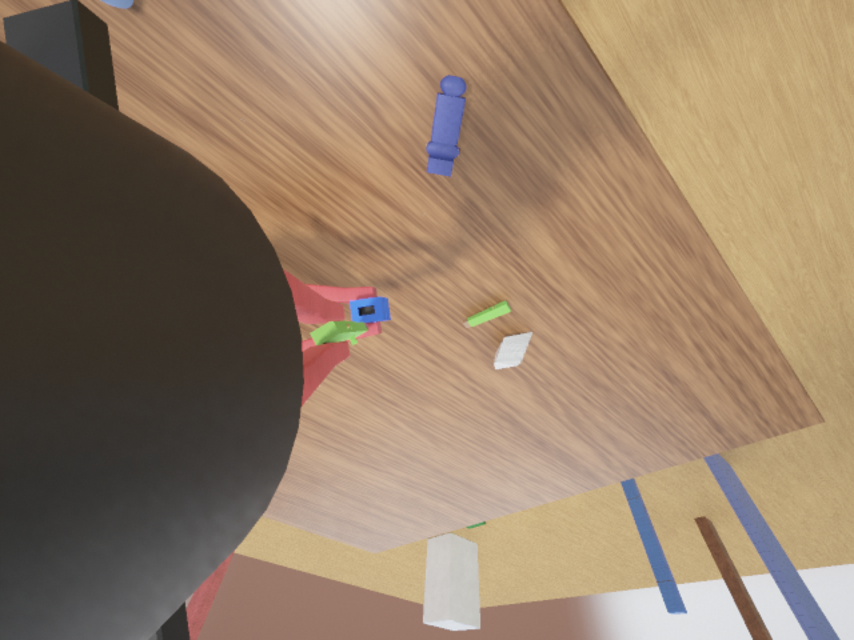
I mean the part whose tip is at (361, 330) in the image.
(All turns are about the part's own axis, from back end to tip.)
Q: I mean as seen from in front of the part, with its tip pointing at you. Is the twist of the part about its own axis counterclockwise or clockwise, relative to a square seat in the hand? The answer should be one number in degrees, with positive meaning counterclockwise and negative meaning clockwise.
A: -22
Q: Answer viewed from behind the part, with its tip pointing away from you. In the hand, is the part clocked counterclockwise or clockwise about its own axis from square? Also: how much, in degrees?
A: Counterclockwise, 22°
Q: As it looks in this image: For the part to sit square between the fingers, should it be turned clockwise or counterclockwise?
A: Clockwise
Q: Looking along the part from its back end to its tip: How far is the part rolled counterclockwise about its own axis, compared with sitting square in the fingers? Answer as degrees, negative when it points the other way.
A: 22
